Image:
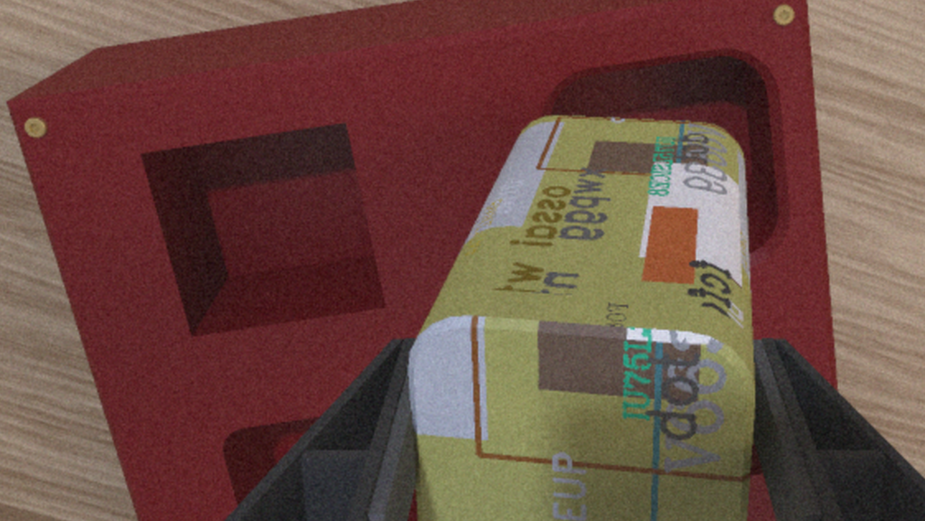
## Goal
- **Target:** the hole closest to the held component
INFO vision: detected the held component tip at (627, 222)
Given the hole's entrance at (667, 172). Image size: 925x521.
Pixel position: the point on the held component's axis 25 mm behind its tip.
(613, 290)

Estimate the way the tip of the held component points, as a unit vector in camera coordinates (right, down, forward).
[0.14, -0.33, 0.93]

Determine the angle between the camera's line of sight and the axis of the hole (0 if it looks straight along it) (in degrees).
21.9

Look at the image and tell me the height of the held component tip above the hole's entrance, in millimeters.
21.6

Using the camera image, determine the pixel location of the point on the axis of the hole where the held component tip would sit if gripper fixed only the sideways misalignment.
(683, 213)

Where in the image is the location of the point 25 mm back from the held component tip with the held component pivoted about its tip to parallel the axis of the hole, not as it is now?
(641, 283)

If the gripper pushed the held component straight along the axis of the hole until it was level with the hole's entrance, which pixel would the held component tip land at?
(617, 180)

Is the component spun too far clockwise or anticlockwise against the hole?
clockwise

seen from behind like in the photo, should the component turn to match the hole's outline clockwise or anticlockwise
anticlockwise

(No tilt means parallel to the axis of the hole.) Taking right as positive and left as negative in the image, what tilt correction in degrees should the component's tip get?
-11.0°

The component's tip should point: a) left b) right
a

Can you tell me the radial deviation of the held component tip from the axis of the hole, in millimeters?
10.5
